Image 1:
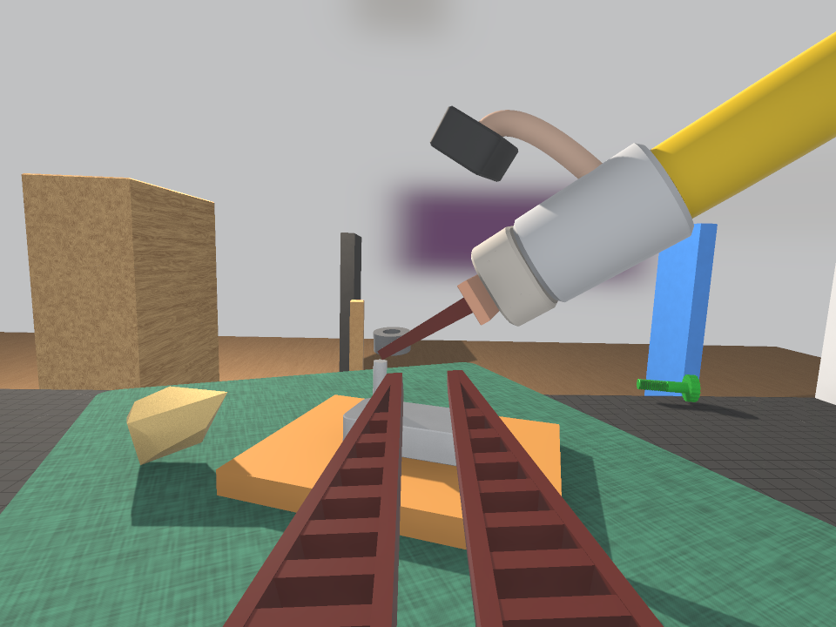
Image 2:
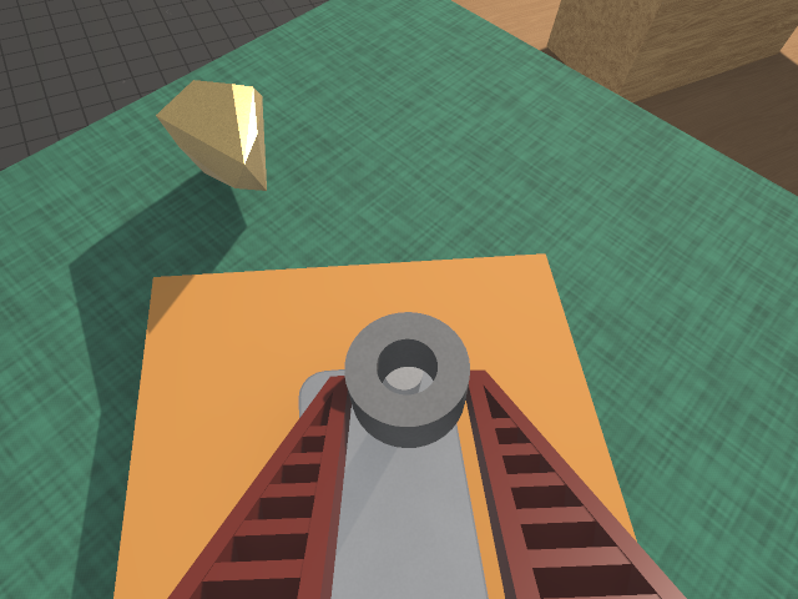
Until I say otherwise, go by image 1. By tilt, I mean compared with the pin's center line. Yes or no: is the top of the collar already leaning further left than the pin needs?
yes
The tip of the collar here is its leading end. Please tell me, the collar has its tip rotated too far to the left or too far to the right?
Too far to the right.
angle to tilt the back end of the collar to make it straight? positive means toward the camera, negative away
-5°
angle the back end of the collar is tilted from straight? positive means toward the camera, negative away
+5°
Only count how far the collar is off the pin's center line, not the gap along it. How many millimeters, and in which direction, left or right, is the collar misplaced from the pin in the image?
8.2 mm, right
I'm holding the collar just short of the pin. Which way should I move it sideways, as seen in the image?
Left.
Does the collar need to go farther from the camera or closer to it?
Farther from the camera, by 3.9 mm.
